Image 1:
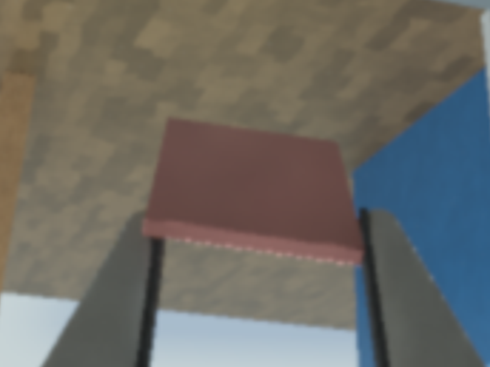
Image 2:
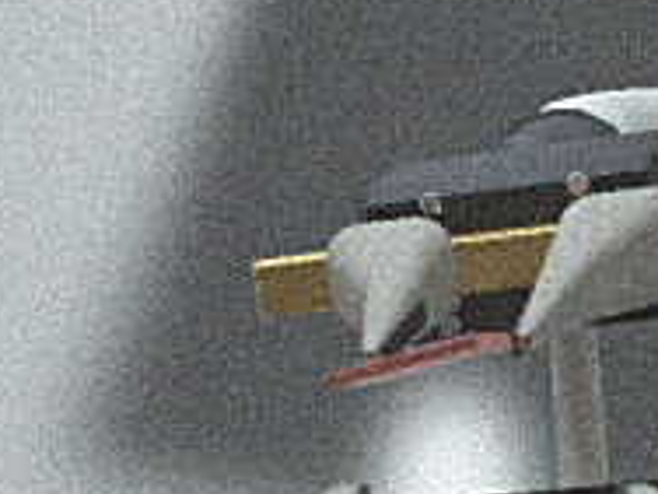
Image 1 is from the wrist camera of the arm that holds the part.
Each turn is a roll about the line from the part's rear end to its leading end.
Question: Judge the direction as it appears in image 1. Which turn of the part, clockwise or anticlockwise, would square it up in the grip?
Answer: anticlockwise
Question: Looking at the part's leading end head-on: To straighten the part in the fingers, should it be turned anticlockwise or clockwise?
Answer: clockwise
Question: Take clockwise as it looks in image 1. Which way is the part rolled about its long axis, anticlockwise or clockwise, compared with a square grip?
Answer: clockwise
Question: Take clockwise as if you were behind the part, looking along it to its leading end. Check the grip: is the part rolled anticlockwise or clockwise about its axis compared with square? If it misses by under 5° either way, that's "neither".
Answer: clockwise
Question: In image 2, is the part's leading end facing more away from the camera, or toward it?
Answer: toward
